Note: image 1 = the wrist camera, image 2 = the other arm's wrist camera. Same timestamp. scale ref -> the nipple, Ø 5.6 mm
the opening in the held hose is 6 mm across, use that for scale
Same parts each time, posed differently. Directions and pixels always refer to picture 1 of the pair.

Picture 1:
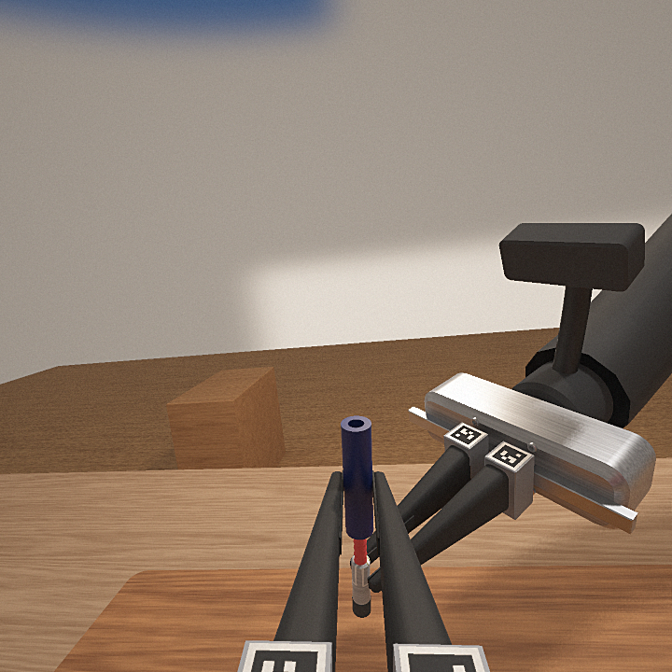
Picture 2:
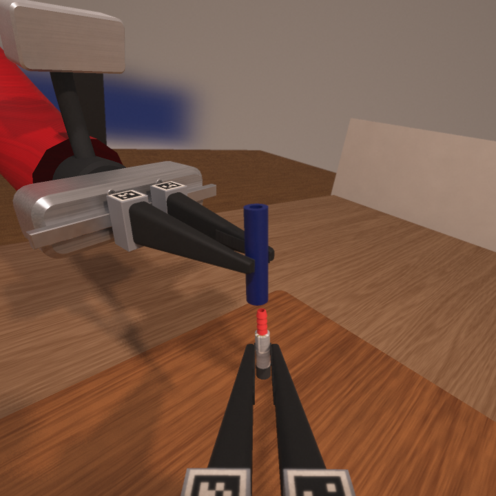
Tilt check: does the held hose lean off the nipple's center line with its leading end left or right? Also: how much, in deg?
Right, 0.3 deg

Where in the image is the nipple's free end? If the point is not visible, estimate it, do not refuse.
(359, 535)

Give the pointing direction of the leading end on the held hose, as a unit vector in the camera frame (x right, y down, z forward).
[0.04, 0.95, 0.32]

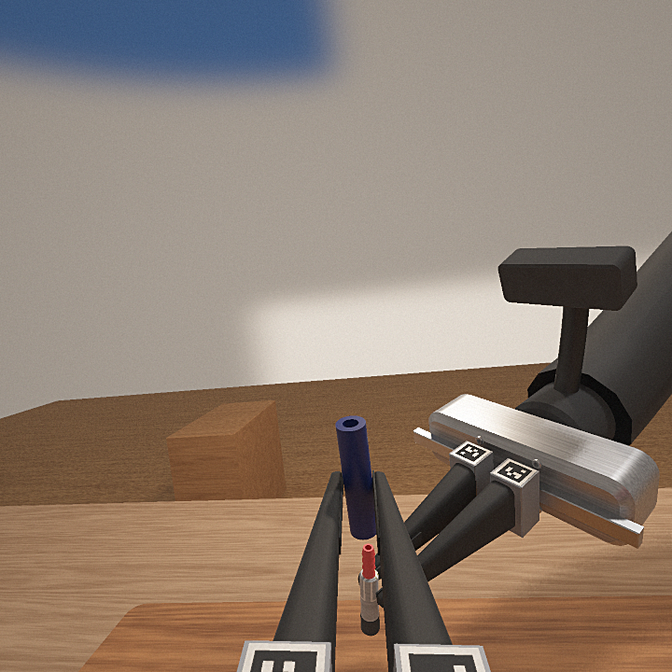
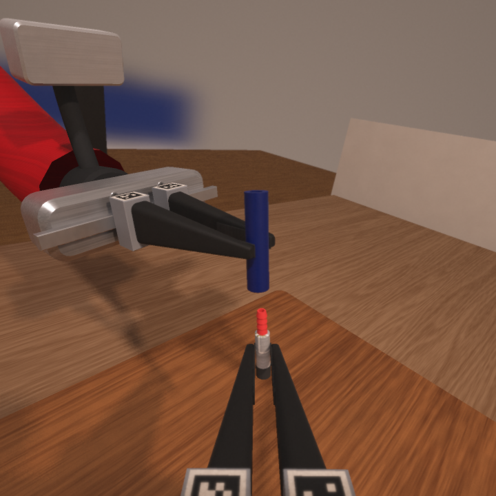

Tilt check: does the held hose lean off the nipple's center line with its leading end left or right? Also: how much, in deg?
Right, 4.6 deg

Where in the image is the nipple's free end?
(368, 547)

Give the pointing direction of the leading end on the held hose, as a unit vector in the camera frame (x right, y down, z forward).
[0.12, 0.95, 0.30]

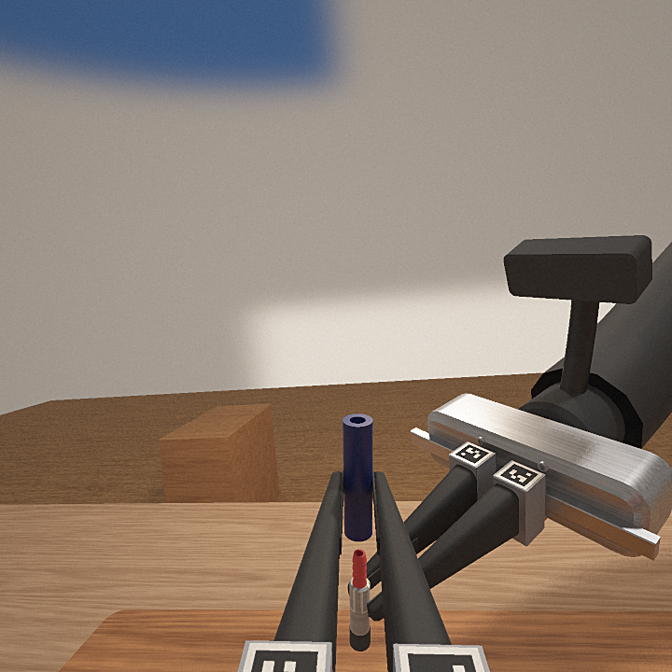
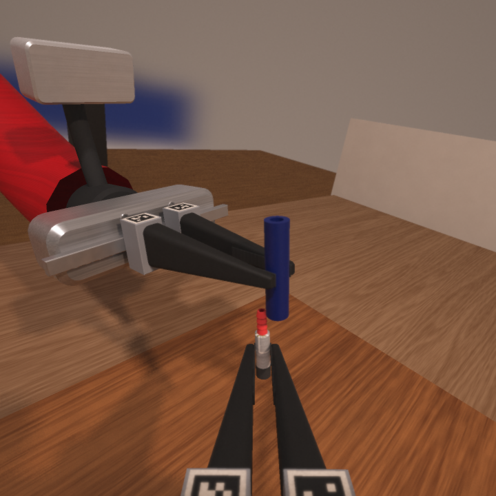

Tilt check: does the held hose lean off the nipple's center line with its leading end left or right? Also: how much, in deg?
0.0 deg

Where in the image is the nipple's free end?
(359, 553)

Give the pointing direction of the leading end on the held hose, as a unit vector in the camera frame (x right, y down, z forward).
[0.02, 0.97, 0.24]

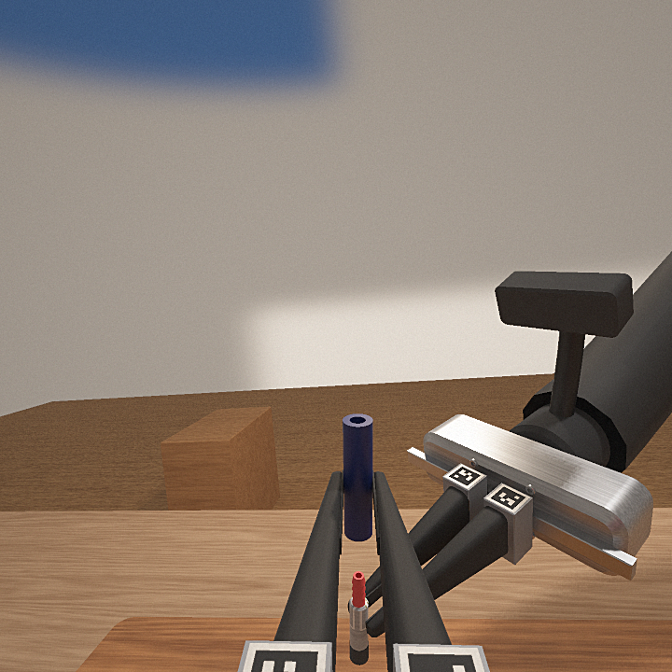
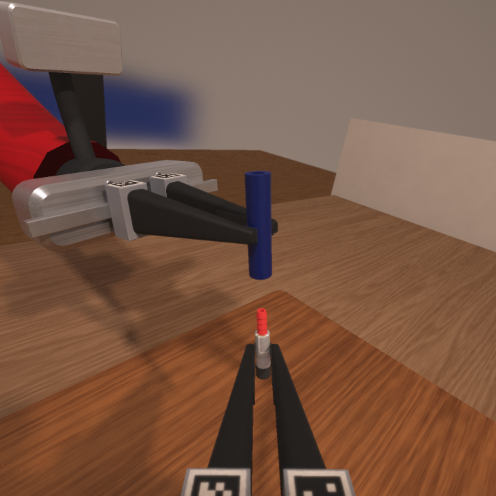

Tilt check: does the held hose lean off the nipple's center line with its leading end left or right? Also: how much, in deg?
0.0 deg

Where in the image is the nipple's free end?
(358, 575)

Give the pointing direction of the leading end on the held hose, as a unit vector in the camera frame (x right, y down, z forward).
[0.02, 0.97, 0.24]

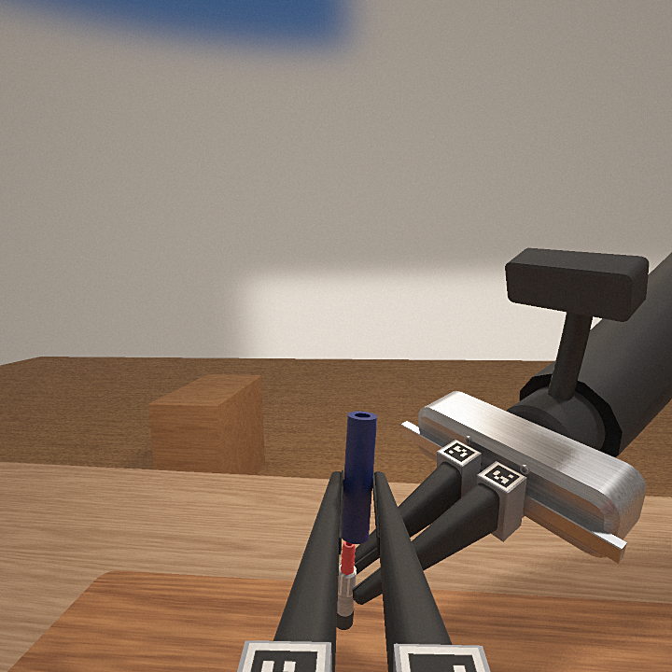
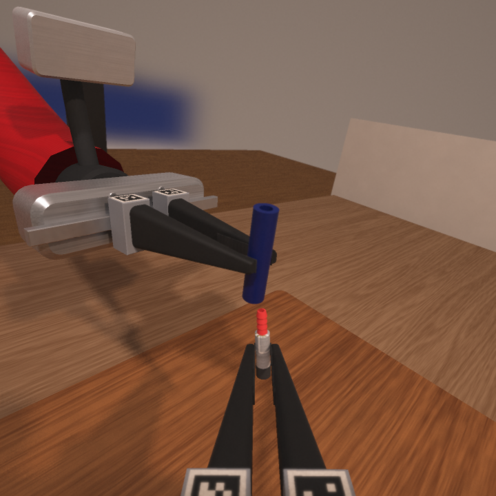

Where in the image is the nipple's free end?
(349, 543)

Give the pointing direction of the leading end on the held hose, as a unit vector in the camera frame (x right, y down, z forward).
[-0.06, 0.99, 0.11]

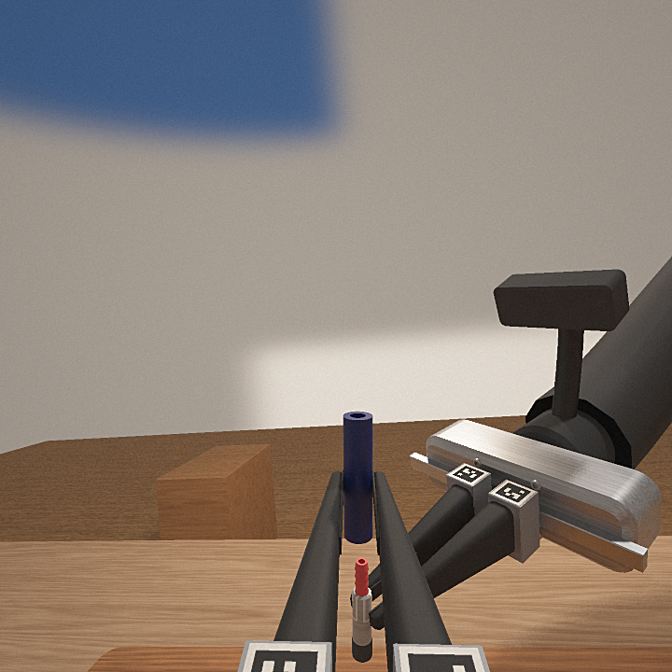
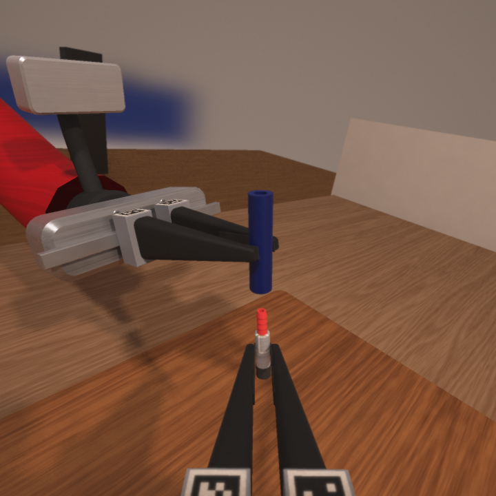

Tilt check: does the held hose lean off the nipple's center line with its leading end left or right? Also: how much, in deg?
Left, 0.2 deg

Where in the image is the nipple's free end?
(361, 561)

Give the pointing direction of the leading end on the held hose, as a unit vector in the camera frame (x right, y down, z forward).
[0.01, 0.99, 0.11]
